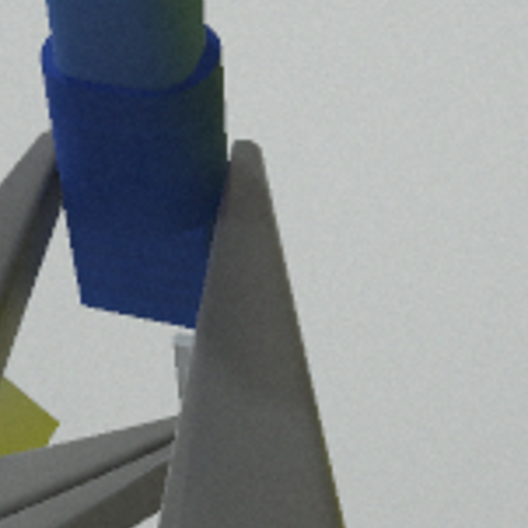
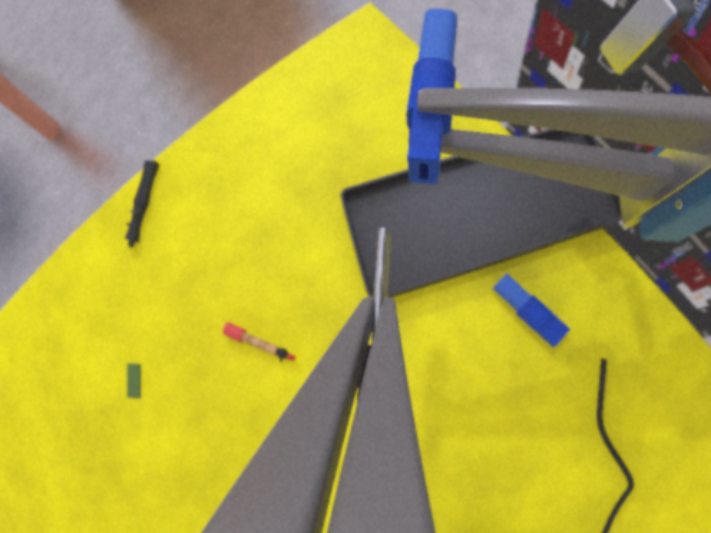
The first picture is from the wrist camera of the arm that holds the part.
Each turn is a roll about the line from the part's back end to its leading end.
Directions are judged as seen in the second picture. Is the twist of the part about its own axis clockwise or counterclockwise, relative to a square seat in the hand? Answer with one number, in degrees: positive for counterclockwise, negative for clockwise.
9.7

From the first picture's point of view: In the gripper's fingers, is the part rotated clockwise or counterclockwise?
Clockwise

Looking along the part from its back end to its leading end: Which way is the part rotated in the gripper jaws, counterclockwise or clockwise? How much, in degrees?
Clockwise, 9.7°

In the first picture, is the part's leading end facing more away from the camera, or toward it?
Away
